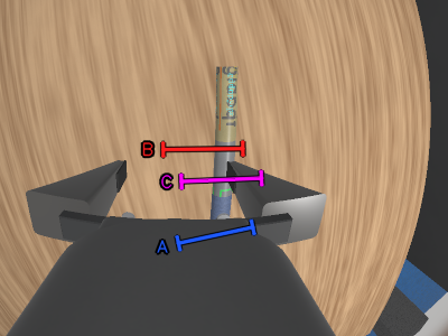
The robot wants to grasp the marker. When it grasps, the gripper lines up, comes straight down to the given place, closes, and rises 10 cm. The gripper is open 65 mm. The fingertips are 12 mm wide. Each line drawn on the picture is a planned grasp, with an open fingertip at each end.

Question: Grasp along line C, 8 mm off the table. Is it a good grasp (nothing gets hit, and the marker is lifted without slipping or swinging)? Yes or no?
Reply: Yes
